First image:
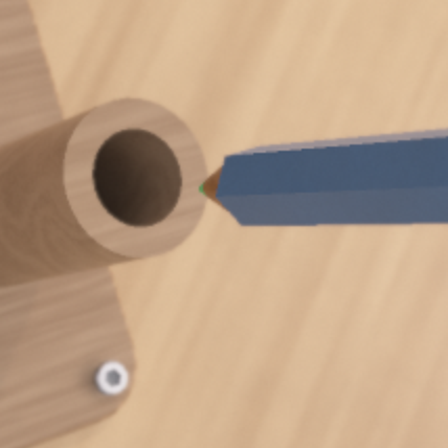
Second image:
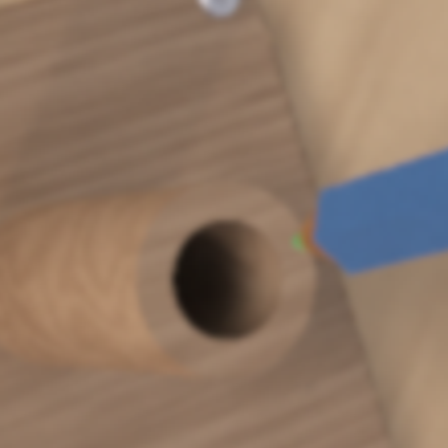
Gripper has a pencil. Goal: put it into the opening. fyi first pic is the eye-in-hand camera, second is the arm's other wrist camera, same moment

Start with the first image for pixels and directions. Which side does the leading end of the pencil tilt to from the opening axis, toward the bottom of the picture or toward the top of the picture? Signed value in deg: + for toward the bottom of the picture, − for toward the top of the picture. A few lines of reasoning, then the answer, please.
Leading end at (202, 188)
30 mm back along its center line: (361, 180)
If it were straight, that would be at (361, 144)
The difference has a component of 34.0 px toward the bottom of the picture
At about 11.39 px/mm, that's 34.0 / 11.39 = 3.0 mm
Its rear end leans asin(3.0 / 30) = 6° that way, so its leading end points toward the top of the picture
Answer: -6
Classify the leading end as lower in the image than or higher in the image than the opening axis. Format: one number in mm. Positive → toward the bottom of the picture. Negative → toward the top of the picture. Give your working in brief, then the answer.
Leading end at (202, 188), opening at (137, 177)
Gap along the axis ≈ 14.6 mm
Pushed straight in, it lands at (140, 205)
Its miss has a component of 27.4 px toward the bottom of the picture
Scale that way ≈ 9.06 px/mm
Offset = 27.4 / 9.06 = 3.0 mm
Answer: 3.0
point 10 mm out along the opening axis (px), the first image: (178, 165)
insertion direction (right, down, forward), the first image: [-0.51, 0.03, 0.86]
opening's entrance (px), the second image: (227, 279)
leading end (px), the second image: (298, 241)
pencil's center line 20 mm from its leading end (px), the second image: (417, 207)
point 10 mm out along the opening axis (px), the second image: (277, 278)
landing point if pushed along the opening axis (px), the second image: (224, 246)
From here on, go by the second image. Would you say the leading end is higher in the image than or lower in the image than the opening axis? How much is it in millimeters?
higher, 3.1 mm
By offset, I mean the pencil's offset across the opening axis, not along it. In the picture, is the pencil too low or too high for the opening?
It's too high in the picture.
